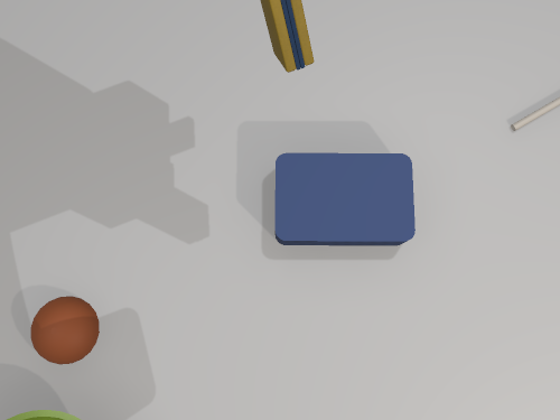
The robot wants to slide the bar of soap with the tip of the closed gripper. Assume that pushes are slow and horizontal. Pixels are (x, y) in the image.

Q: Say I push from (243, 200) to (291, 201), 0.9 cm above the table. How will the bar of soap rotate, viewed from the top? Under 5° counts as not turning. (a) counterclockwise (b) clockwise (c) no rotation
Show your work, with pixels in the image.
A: In the image, it goes mostly right.
The center of mass is at (342, 200).
The push's line passes through the center of mass.
Pushing right, through the center of mass, slides it with almost no turn.
Answer: c
